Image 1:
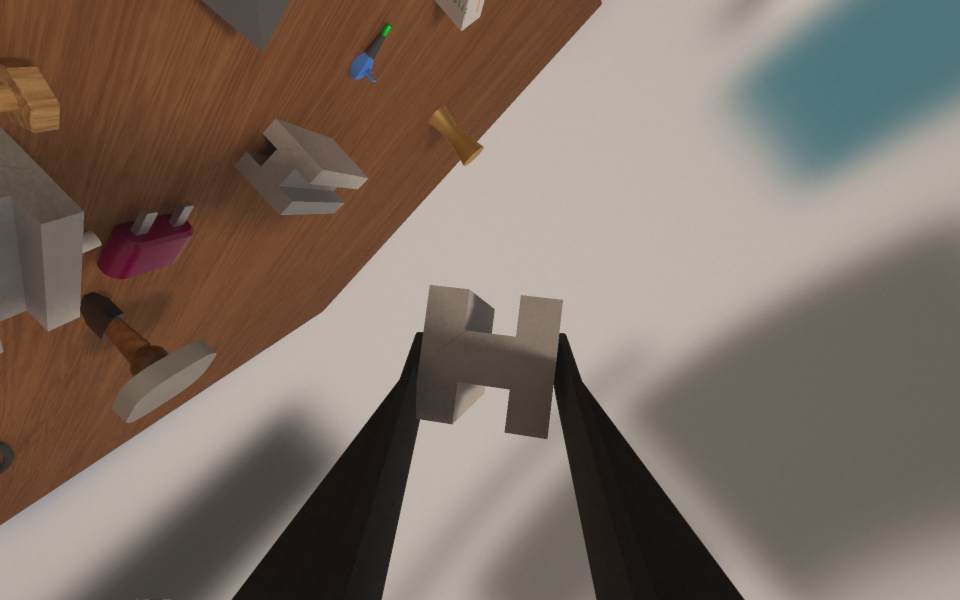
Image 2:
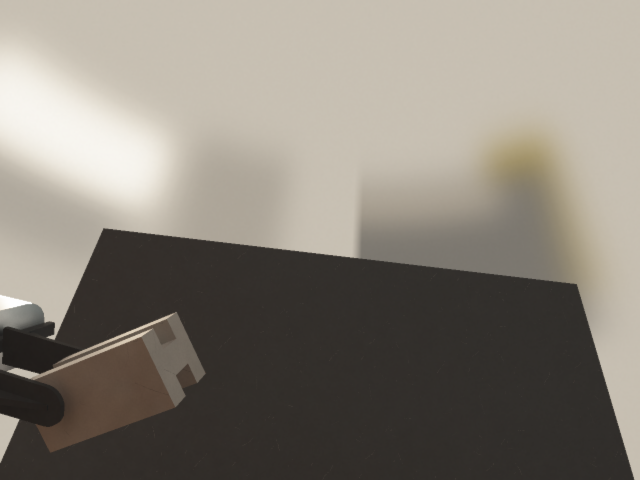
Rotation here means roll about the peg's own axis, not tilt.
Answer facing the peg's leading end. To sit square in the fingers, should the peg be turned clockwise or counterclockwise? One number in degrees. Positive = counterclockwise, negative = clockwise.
-7

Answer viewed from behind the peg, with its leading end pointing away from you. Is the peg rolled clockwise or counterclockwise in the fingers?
Clockwise

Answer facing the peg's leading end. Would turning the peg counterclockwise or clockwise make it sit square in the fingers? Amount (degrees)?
7 degrees clockwise

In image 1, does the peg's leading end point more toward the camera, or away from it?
Away
